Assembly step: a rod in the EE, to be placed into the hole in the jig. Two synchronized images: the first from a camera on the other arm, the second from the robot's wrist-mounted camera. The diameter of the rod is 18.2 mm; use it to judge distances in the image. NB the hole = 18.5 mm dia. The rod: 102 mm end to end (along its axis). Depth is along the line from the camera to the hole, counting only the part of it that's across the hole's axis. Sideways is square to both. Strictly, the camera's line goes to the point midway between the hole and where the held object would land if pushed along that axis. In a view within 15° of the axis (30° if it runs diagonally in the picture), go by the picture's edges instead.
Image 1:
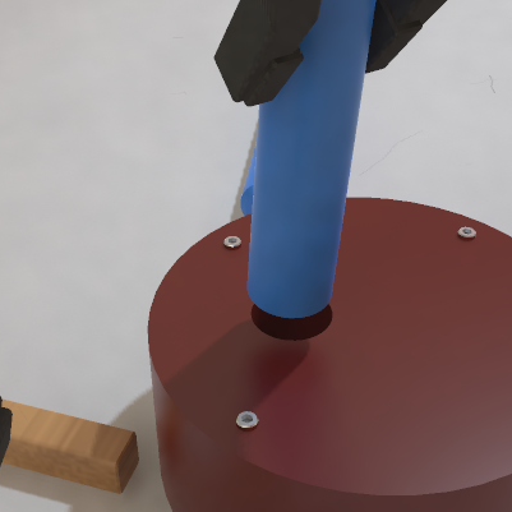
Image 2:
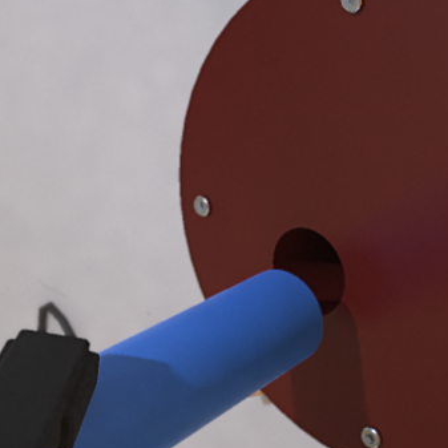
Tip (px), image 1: [288, 295]
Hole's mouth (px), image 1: [291, 313]
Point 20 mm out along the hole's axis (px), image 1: [294, 241]
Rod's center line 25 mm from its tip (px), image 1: [298, 202]
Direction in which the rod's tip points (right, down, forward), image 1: [-0.05, 0.74, 0.67]
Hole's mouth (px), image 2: [307, 272]
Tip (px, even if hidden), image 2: [288, 312]
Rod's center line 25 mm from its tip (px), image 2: [203, 361]
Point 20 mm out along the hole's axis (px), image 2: [239, 302]
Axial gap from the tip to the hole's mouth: 10 mm
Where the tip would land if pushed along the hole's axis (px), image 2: [319, 297]
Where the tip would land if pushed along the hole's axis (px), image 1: [287, 329]
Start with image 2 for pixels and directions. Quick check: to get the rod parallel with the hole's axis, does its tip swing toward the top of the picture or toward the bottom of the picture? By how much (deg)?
3 degrees down
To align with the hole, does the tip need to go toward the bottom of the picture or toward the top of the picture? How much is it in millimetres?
6 mm up
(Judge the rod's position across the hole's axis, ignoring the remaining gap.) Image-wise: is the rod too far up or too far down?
Too far down
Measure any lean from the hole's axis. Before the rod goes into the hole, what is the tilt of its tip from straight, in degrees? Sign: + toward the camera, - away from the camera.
-4°
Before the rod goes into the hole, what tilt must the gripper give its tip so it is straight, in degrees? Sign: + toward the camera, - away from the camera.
+4°
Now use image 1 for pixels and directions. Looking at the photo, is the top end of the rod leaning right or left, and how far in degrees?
Right, 3°
